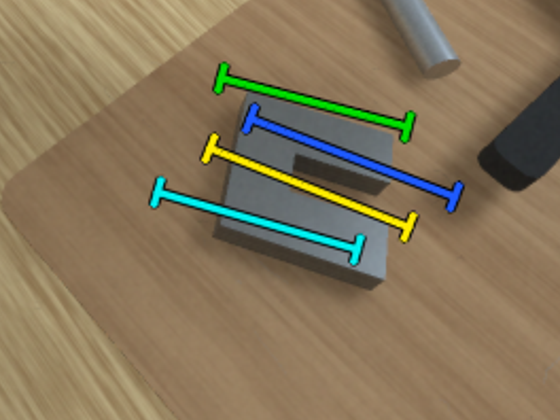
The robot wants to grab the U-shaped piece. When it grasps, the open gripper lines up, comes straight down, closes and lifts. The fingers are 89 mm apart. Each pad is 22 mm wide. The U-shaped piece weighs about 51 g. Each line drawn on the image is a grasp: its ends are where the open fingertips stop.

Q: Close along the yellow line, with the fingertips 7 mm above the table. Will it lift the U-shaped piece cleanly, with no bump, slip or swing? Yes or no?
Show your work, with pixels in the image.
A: Open fingertips: (210, 148) and (408, 227)
Way in: clear.
The fingers overlap it by 8 mm from their tips.
Width at the pads: 68 mm
Once gripped, the pads press on it about 5° from head-on.
Weight: about 51 g
Center of mass: (299, 182), 6 mm horizontally from the middle of where it's gripped
The pads can hold that.
Answer: Yes
